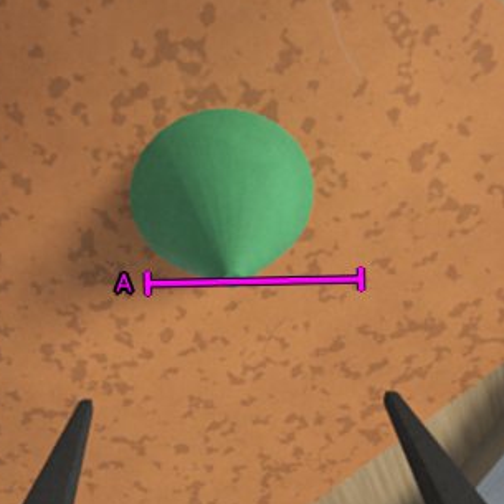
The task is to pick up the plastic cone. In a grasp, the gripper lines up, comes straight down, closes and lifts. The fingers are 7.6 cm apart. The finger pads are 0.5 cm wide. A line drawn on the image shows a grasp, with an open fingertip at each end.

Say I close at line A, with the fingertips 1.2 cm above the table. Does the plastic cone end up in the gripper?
No.
